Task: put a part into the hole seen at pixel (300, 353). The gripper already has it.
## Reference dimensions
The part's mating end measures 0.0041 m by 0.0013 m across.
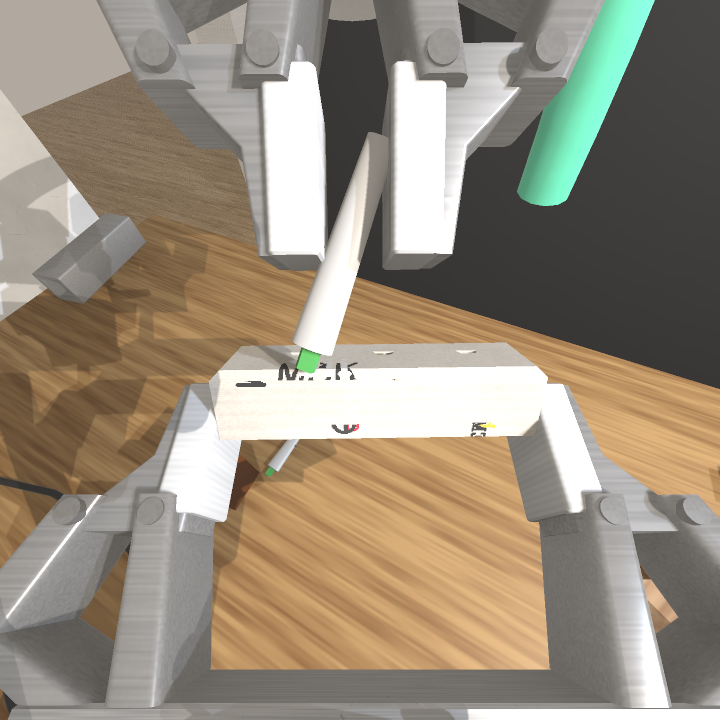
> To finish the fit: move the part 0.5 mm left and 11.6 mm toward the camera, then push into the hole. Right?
Not yet. That move goes the wrong way. Tilt the part's tail end 21.3 degrees left, pivoting on its tip. Twist it 6.7 degrees counterclockwise, as seen from its tail end. Move the part 0.5 mm left and 11.6 mm away from the camera. Then guide it straight in.
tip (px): [304, 370]
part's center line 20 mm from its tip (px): [337, 272]
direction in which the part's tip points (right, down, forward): [-0.34, 0.90, 0.27]
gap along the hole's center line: 0.9 mm
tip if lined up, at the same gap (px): [300, 350]
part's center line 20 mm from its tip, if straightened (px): [296, 265]
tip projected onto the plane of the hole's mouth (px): [304, 374]
